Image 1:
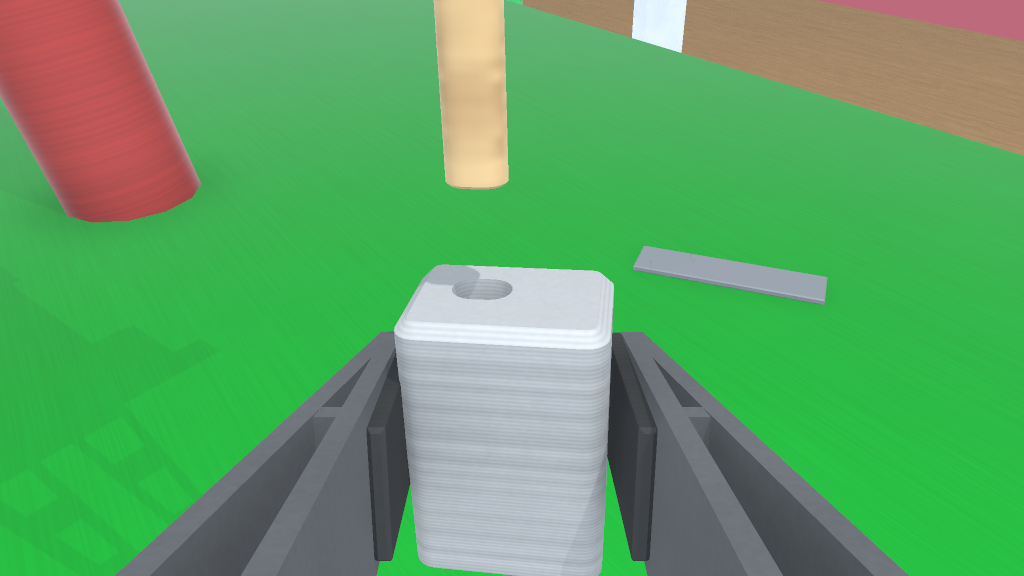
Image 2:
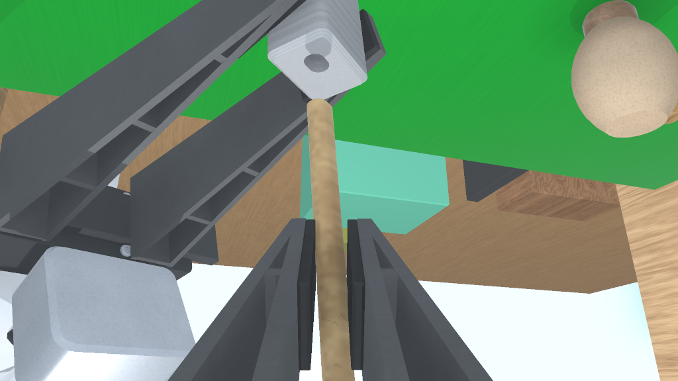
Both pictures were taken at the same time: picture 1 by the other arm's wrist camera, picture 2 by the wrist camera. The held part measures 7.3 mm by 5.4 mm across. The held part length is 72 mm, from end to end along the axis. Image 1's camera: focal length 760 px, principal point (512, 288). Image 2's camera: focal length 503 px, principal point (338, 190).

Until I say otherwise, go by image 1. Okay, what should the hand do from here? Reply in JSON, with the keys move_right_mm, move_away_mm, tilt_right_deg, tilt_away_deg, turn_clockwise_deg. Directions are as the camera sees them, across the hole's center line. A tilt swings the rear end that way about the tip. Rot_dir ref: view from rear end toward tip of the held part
{"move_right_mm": 0.0, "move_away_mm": 0.0, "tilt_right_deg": 0, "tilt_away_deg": 0, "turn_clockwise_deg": 0}
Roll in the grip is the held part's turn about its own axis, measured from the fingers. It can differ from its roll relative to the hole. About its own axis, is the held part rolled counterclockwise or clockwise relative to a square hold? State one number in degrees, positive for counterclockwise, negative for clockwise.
+30
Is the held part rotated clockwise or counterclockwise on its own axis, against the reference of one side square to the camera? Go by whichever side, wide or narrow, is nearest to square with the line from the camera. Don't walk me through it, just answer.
clockwise
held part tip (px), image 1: (477, 182)
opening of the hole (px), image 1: (482, 289)
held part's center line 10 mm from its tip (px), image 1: (473, 94)
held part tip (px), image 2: (319, 106)
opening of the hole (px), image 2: (316, 63)
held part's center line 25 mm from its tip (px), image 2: (325, 196)
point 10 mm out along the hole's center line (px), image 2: (318, 94)
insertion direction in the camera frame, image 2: [-0.07, -0.89, 0.45]
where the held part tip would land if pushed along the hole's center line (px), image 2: (316, 63)
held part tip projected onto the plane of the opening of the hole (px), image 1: (482, 288)
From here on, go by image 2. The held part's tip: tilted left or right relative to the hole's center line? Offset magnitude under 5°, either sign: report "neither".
neither
